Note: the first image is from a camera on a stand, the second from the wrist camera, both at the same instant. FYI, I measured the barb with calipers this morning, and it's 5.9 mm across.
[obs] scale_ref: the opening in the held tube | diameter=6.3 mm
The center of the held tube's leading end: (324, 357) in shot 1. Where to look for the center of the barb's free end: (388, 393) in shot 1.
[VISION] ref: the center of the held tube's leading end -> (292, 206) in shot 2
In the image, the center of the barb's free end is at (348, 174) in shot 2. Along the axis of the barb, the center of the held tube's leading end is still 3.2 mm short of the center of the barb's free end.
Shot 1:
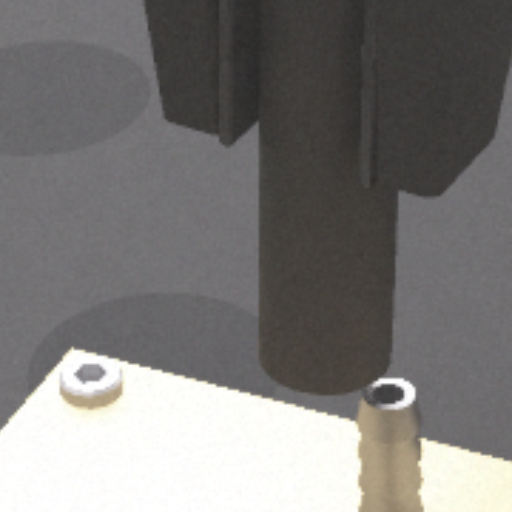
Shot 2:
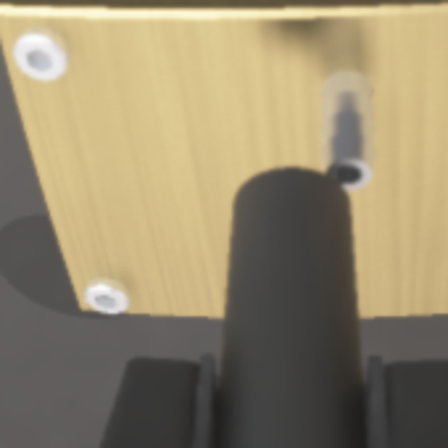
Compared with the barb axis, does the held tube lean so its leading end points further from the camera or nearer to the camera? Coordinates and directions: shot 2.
further
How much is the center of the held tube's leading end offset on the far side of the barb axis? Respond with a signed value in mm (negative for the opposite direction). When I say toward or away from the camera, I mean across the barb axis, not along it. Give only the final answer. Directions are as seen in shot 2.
1.5
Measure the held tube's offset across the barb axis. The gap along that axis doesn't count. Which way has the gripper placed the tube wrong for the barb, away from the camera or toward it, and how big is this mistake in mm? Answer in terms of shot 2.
Away from the camera, 1.5 mm.
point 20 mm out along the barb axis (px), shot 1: (385, 203)
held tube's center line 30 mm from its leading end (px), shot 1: (332, 55)
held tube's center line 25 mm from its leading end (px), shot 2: (291, 414)
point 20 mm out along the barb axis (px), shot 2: (349, 334)
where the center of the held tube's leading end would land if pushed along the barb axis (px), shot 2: (293, 183)
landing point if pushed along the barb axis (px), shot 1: (325, 386)
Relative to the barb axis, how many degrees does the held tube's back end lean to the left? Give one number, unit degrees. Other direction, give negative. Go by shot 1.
-3
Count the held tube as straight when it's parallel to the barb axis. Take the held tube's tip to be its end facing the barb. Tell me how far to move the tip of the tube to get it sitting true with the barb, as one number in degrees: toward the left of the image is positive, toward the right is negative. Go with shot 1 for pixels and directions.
-3°
